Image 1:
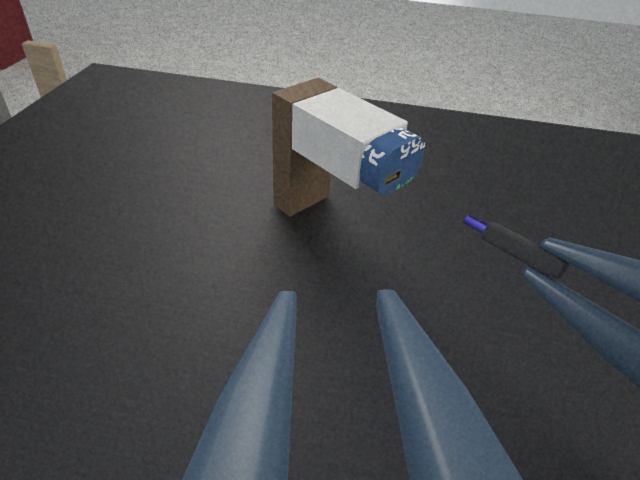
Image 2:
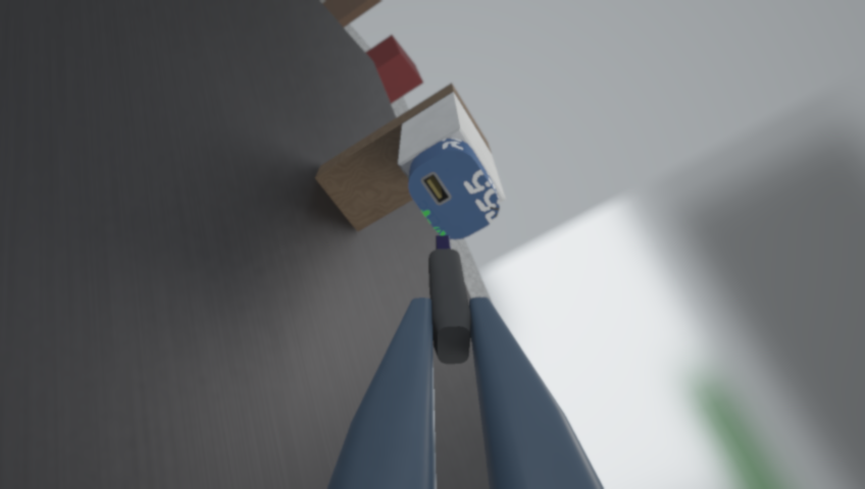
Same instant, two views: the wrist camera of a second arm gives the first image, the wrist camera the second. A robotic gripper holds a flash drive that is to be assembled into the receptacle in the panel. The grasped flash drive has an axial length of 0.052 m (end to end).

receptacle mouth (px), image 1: (393, 177)
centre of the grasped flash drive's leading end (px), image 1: (468, 219)
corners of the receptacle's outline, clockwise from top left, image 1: (386, 177), (400, 170), (399, 177), (385, 185)
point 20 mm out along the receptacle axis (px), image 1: (420, 193)
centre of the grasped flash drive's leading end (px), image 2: (442, 250)
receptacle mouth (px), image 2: (436, 188)
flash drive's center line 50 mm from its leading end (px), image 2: (453, 341)
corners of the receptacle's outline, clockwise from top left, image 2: (422, 180), (433, 173), (449, 197), (438, 203)
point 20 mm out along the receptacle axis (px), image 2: (437, 209)
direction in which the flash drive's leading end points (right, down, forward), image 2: [-0.04, -0.45, 0.89]
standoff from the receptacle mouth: 51.8 mm
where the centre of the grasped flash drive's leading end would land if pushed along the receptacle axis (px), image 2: (438, 189)
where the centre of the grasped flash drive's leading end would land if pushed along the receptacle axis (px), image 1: (394, 176)

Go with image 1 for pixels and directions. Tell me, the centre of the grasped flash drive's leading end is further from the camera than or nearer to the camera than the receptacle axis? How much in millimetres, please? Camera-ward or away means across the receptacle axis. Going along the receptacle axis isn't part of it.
further, 0.2 mm

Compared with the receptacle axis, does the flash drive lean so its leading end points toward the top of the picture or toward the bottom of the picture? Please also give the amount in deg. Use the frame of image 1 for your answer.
down, 1°

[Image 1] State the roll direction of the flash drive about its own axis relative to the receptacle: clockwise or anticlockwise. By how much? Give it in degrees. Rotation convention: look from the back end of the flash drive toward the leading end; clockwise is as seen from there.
clockwise, 32°
